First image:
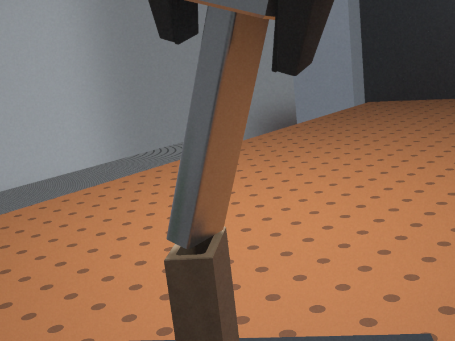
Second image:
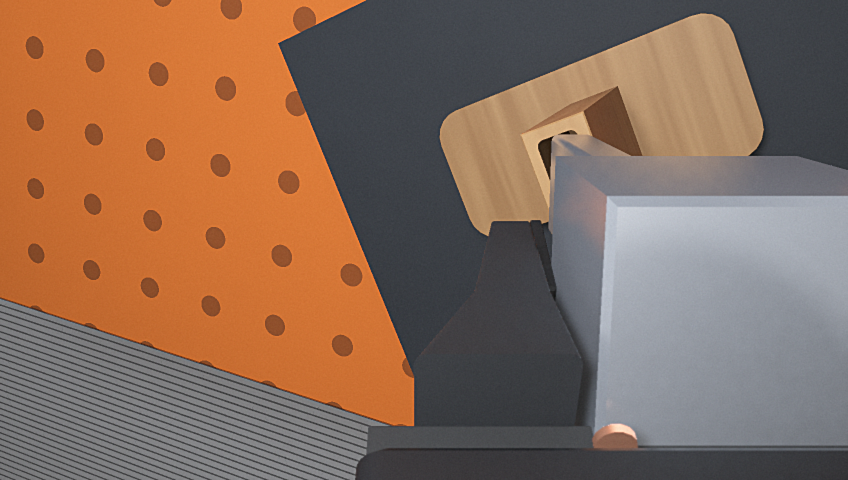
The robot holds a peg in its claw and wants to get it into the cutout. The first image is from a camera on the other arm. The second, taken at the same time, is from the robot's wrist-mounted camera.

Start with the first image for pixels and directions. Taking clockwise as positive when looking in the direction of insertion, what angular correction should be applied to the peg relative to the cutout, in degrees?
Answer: -22°
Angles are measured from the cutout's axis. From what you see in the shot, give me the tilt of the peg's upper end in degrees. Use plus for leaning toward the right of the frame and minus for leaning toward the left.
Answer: 17°
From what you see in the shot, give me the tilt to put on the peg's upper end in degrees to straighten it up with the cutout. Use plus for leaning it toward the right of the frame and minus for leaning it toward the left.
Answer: -17°
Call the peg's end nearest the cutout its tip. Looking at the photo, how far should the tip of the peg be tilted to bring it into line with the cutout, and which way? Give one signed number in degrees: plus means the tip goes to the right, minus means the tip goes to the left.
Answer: 17°
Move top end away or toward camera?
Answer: away
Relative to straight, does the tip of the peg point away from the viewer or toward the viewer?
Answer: away
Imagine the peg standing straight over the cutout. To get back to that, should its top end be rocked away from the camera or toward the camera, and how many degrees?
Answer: Away from the camera, 10 degrees.
